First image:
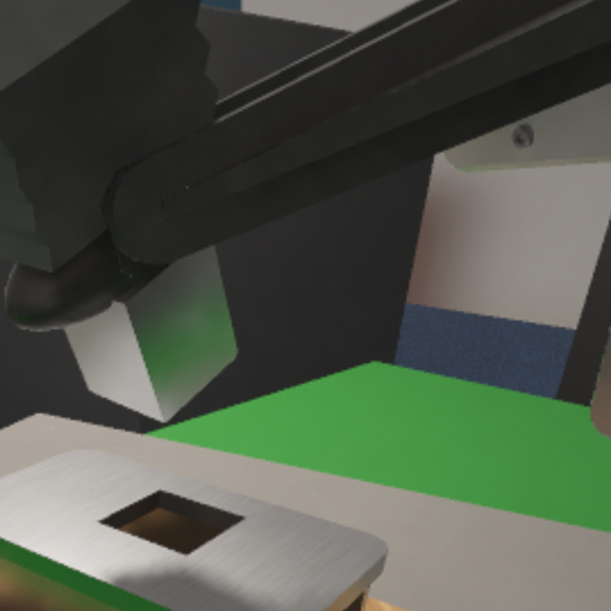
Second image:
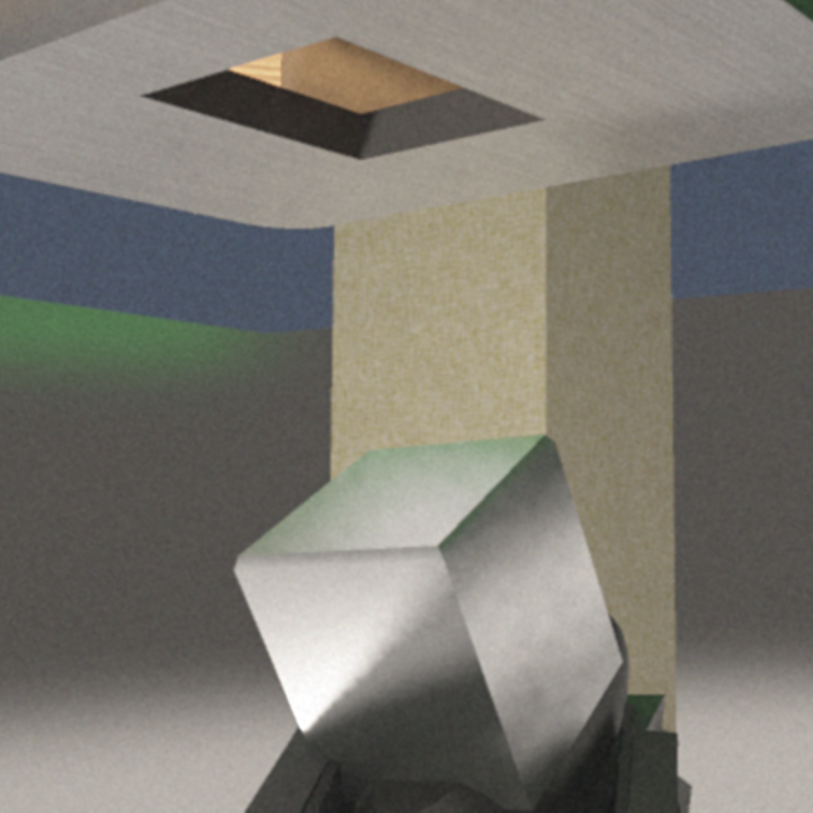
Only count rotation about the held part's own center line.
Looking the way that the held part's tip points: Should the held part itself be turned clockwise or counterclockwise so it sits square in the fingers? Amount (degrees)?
19° clockwise

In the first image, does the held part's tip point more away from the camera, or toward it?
Away

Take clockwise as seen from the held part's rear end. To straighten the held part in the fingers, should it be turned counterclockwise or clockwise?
Clockwise

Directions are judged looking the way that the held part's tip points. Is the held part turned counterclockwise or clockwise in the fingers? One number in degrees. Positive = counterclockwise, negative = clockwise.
19
